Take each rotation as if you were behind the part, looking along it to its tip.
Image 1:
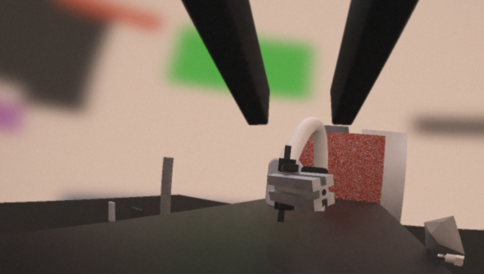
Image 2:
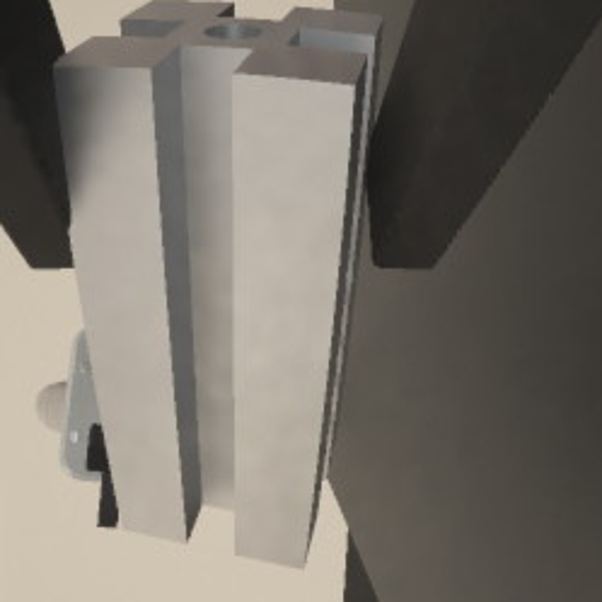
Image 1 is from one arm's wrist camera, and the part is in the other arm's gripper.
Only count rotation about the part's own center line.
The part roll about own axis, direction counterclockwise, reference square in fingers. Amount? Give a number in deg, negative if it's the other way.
-15
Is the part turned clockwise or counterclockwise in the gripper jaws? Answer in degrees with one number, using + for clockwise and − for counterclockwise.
15
